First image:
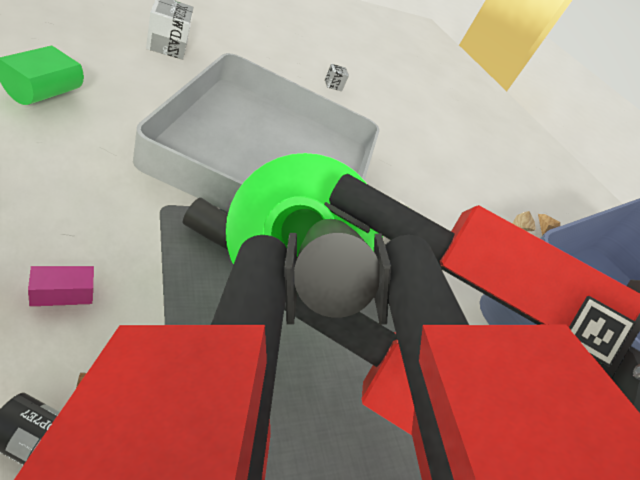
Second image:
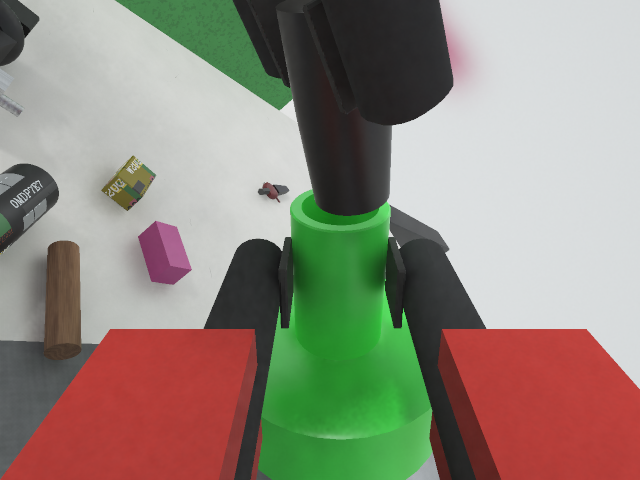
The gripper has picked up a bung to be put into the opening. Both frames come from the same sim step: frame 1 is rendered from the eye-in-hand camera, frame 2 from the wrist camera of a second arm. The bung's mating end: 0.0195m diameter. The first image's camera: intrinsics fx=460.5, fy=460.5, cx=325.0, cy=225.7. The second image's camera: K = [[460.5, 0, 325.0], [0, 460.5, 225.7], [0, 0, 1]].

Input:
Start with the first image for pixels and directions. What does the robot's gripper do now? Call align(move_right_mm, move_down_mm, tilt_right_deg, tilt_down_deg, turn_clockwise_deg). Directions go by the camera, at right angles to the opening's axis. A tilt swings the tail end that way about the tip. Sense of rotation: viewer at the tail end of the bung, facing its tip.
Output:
align(-10.2, -3.4, -1, -8, 0)

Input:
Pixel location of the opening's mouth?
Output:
[300, 233]

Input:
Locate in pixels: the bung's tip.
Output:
[330, 244]

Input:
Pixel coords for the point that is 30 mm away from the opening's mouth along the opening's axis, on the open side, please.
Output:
[295, 235]

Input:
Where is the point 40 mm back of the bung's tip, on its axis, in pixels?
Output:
[337, 275]

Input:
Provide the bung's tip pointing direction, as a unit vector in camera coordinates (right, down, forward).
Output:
[-0.03, -0.14, 0.99]

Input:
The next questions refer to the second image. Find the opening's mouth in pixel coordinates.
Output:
[340, 206]

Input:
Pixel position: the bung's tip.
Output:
[351, 194]

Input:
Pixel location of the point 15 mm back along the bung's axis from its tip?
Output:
[346, 133]

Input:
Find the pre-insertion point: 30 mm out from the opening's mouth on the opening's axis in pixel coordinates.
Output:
[342, 86]

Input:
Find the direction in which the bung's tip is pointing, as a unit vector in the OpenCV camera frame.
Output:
[0.11, 0.81, 0.57]

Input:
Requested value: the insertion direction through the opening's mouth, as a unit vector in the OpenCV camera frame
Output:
[0.00, 0.86, 0.50]

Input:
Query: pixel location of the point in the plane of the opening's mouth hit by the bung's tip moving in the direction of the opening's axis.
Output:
[350, 226]

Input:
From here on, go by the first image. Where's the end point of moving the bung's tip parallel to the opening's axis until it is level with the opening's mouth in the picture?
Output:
[330, 243]

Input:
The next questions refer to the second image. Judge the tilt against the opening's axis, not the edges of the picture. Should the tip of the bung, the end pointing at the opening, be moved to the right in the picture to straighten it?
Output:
No

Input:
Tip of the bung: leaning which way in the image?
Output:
Right
